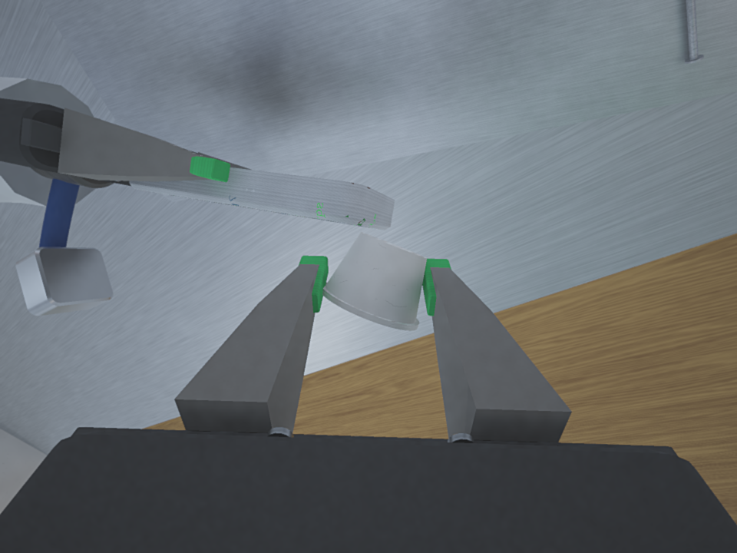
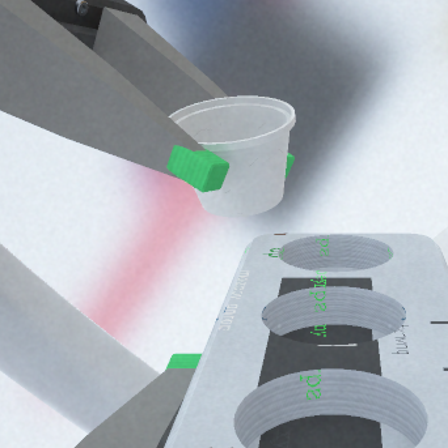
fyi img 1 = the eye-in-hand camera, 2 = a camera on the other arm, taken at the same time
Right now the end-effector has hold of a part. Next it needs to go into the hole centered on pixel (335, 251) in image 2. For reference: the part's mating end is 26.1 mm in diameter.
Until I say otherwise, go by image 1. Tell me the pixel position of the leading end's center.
(393, 244)
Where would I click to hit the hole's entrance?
(337, 222)
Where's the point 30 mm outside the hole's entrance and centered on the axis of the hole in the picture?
(327, 284)
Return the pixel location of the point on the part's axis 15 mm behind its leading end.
(378, 282)
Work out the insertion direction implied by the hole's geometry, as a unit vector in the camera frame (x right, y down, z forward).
[0.16, -0.98, -0.10]
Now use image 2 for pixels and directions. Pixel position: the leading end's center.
(242, 198)
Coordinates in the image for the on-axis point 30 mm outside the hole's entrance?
(335, 136)
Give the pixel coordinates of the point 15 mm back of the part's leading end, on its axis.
(234, 152)
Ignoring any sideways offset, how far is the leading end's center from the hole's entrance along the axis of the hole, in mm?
5 mm
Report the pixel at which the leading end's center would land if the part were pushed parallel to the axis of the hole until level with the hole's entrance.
(243, 214)
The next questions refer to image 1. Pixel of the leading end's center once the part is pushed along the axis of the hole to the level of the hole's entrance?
(396, 230)
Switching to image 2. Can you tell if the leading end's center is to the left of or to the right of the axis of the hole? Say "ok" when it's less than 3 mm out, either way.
left
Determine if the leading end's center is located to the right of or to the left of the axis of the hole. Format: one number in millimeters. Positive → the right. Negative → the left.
-27
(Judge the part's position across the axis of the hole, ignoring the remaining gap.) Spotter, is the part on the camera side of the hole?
No
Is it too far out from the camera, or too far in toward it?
Too far out from the camera, 40 mm.
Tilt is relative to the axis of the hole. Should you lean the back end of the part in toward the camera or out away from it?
away
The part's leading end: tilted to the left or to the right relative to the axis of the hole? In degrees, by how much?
right, 4 deg
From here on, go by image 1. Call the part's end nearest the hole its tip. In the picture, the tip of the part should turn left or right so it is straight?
left
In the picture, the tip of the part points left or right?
right
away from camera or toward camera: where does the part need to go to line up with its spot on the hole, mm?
away from camera, 42 mm
